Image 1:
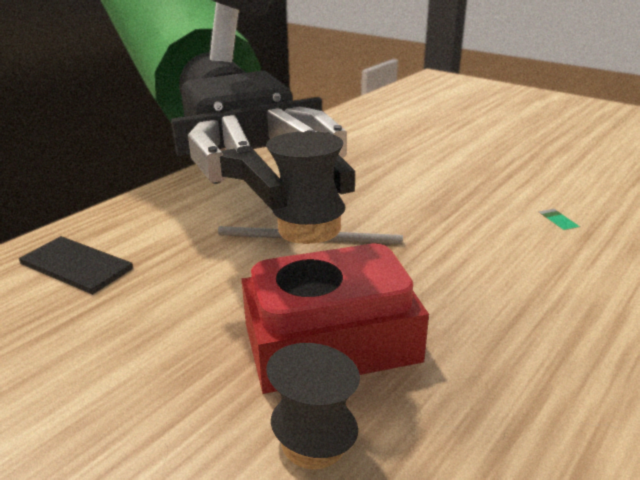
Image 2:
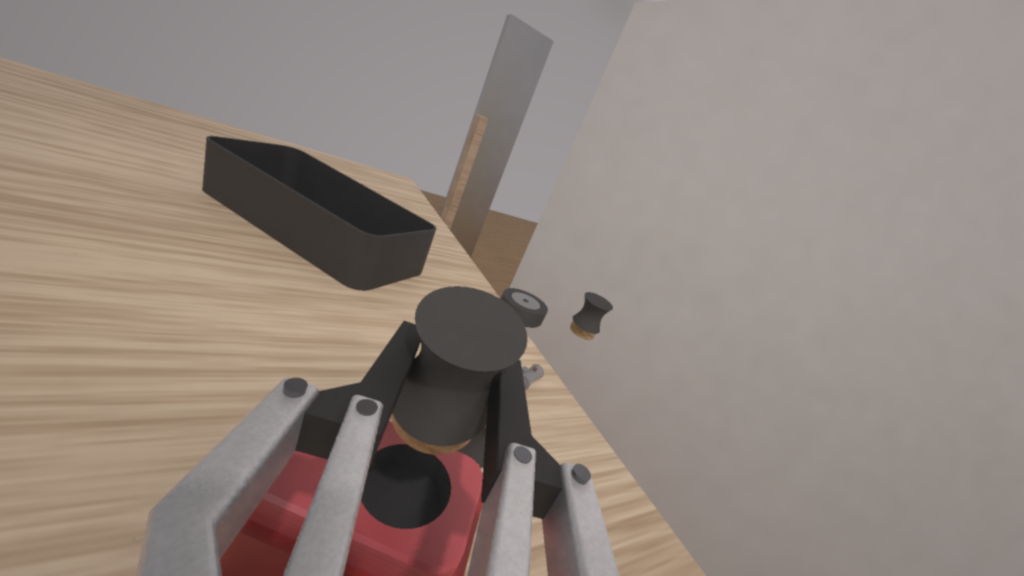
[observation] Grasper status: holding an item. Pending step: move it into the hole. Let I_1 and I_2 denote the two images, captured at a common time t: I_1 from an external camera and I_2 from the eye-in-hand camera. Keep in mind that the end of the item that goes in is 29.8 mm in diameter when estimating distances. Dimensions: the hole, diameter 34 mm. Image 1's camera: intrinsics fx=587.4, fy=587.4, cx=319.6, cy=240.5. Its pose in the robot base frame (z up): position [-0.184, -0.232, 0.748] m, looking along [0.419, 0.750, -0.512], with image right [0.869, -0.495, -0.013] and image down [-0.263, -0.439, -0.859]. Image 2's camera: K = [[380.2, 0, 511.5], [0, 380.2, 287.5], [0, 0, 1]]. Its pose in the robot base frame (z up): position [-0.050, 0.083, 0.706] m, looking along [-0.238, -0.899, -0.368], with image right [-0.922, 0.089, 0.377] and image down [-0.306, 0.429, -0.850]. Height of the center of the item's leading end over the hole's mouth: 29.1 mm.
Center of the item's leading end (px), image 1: (310, 230)
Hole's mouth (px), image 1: (309, 277)
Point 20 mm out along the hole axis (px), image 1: (308, 243)
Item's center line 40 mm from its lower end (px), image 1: (304, 149)
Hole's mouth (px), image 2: (406, 482)
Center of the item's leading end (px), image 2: (434, 417)
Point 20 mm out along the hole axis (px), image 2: (422, 443)
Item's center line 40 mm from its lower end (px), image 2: (471, 330)
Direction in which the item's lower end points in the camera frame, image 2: [-0.37, 0.81, 0.45]
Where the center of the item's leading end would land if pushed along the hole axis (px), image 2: (410, 474)
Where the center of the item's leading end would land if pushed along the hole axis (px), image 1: (311, 281)
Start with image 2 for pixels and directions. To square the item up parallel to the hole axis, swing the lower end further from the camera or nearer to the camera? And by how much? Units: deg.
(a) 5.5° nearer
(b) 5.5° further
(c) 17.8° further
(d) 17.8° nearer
a
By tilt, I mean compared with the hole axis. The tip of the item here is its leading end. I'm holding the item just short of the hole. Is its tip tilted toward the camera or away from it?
Away from the camera.
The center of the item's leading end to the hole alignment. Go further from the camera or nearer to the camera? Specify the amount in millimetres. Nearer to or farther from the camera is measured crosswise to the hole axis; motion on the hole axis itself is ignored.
Nearer, 3.7 mm
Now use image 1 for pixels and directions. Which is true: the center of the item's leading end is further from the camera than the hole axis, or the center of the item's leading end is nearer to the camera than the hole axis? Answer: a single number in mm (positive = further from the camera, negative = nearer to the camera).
-3.6
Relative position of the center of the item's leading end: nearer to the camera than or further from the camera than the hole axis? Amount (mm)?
Nearer, 3.6 mm
